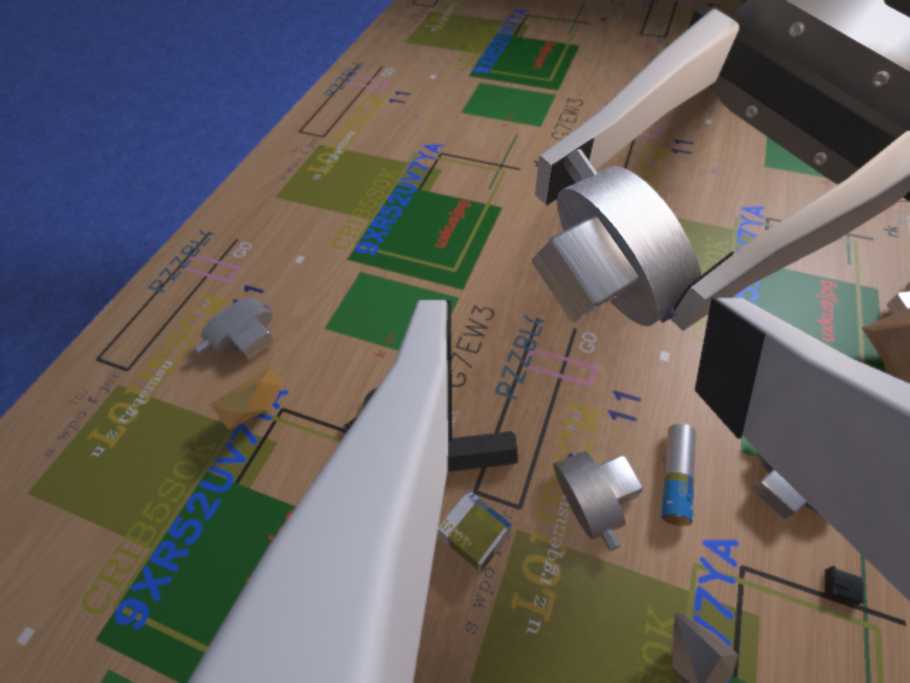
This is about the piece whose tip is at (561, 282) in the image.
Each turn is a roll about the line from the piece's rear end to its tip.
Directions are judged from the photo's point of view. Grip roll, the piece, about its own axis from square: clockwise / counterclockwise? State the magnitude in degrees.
17 degrees clockwise
